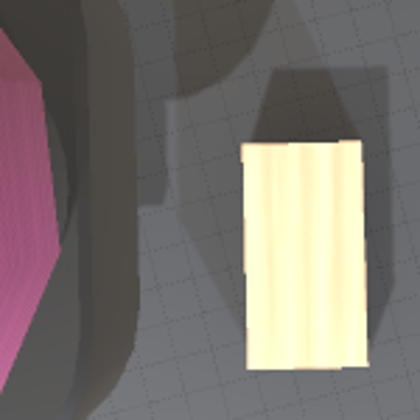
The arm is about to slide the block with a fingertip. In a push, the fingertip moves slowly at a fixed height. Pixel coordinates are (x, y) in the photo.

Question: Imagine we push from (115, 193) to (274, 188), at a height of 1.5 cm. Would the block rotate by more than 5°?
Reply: Yes
